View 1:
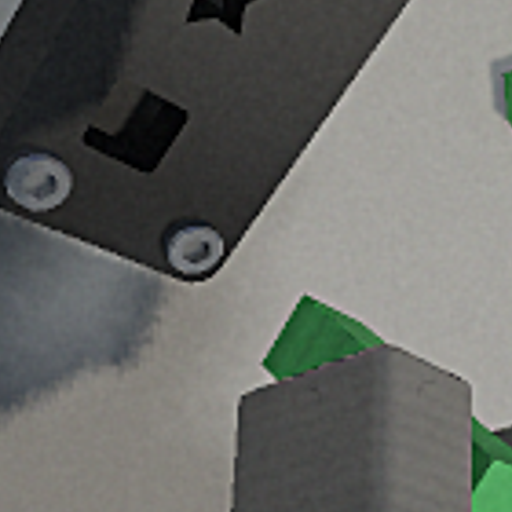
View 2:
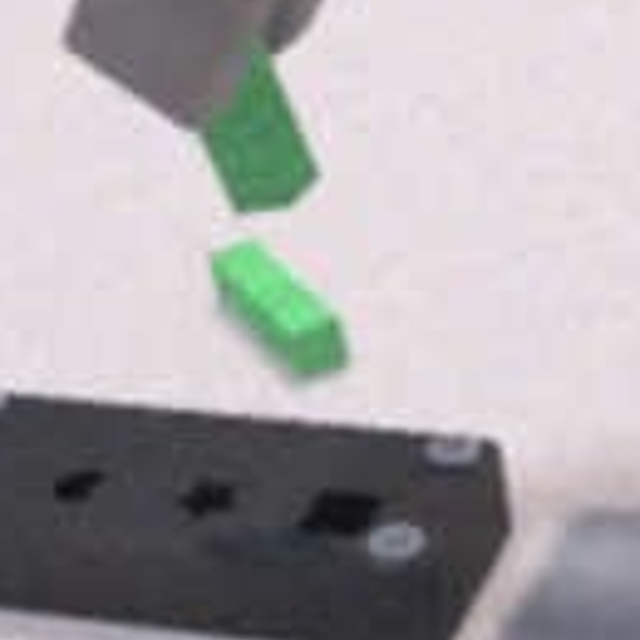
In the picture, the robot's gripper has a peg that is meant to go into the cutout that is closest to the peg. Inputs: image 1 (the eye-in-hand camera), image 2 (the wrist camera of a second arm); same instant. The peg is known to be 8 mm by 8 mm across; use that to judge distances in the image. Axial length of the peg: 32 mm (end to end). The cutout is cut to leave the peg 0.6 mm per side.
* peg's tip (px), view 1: (314, 344)
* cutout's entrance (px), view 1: (136, 127)
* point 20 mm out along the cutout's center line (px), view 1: (187, 225)
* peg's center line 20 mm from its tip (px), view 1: (422, 444)
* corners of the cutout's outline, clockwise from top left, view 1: (120, 75), (192, 113), (151, 176), (78, 142)
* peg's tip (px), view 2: (278, 195)
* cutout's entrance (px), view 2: (340, 513)
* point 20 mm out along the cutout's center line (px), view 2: (311, 375)
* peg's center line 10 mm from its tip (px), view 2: (242, 115)
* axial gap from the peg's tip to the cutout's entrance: 40 mm
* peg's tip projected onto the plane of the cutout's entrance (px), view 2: (339, 485)
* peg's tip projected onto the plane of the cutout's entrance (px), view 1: (191, 132)

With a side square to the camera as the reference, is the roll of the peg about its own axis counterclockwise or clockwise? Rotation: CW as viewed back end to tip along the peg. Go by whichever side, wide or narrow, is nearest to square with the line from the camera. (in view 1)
counterclockwise

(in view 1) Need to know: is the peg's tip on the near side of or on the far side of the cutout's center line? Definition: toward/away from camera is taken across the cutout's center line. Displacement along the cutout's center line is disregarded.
far side

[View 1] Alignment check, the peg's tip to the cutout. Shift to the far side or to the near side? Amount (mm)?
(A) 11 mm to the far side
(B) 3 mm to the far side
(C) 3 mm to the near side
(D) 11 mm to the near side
C

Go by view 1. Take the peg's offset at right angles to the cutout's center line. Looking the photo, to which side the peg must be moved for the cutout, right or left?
Left

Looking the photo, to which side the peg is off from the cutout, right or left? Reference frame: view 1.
Right

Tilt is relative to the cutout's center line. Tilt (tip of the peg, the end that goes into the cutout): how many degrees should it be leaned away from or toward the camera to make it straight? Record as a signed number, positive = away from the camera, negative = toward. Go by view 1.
-8°

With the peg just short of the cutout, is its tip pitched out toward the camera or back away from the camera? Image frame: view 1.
Back away from the camera

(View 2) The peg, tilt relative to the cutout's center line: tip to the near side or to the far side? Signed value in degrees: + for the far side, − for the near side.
-6

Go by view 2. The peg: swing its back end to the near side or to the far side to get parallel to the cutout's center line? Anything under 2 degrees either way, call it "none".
near side
